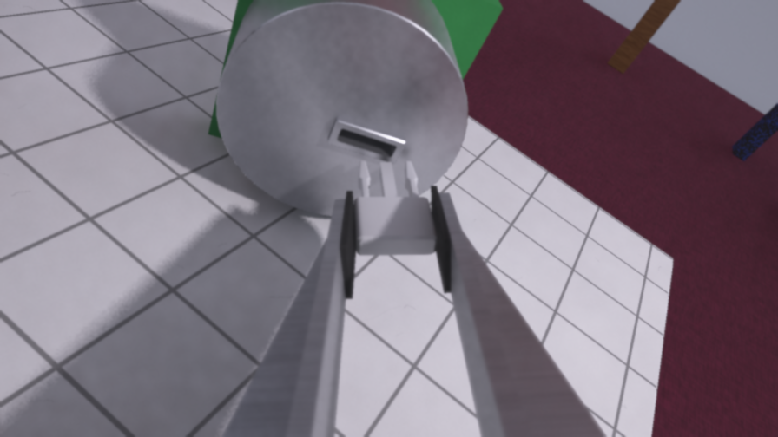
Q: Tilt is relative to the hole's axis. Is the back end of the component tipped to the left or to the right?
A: right
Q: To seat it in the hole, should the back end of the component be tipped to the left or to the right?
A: left
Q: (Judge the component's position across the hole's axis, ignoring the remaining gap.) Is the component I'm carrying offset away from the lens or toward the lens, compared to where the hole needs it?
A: It's offset away from the lens.
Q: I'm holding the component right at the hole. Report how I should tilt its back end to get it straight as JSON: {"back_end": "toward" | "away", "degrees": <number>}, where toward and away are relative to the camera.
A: {"back_end": "away", "degrees": 3.8}
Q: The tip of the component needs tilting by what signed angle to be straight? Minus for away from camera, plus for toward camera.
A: +3.8°
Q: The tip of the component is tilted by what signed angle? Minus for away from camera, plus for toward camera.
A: -3.8°
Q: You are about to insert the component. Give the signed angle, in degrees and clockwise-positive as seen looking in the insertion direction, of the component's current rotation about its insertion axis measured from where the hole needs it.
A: -18.7°
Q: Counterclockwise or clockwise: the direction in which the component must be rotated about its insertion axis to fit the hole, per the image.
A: clockwise
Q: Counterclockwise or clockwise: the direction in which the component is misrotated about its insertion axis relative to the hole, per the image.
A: counterclockwise
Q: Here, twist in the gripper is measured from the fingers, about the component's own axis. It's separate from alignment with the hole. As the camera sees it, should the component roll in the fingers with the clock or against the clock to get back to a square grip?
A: against the clock
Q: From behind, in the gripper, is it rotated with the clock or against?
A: with
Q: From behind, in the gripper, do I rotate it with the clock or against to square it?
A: against
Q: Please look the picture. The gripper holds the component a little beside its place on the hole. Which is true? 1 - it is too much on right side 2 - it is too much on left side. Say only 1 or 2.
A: 1
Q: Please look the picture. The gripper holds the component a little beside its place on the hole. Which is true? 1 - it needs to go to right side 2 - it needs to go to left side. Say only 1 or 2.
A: 2
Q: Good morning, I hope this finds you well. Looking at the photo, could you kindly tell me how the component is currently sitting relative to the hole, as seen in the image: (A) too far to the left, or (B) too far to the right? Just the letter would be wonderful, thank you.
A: B
